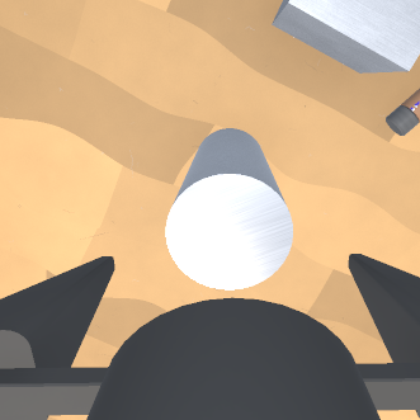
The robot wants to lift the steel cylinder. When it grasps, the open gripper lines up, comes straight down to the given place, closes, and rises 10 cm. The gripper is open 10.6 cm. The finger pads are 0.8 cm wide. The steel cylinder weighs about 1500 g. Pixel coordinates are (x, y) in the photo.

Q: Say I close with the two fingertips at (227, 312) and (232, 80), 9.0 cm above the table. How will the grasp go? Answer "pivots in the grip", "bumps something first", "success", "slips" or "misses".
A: success
